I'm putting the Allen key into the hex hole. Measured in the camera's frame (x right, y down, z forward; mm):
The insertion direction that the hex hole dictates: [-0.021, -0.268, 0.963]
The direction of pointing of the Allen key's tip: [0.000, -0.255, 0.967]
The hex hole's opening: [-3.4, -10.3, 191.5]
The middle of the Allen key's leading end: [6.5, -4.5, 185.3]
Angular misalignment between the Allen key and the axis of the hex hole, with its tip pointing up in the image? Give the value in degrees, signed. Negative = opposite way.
-1
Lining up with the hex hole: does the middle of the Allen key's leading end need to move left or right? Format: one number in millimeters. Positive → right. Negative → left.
-9.7
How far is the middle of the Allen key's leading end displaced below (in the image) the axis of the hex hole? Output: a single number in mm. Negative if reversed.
4.0
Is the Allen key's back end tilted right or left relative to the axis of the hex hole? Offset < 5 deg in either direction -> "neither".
neither
